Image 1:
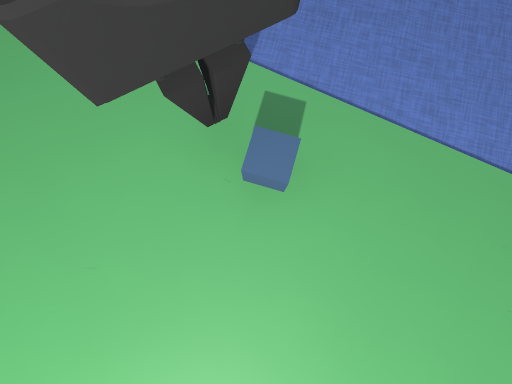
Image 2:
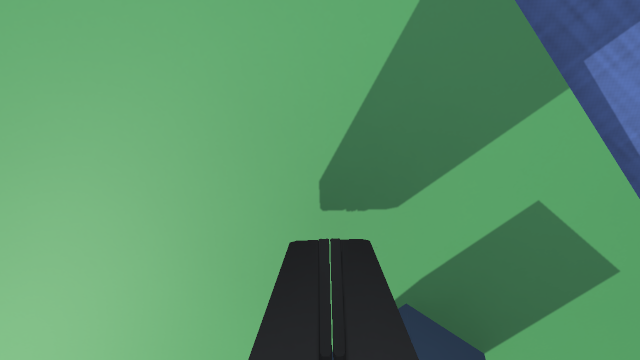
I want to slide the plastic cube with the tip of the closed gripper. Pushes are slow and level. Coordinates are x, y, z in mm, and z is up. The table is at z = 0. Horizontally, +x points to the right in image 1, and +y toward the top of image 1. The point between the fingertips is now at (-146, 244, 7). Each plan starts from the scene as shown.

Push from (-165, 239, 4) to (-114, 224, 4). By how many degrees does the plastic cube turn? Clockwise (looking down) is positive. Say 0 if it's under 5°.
42

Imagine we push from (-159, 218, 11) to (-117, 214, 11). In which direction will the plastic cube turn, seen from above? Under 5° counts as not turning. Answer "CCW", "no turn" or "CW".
no turn

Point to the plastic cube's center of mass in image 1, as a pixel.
(270, 160)
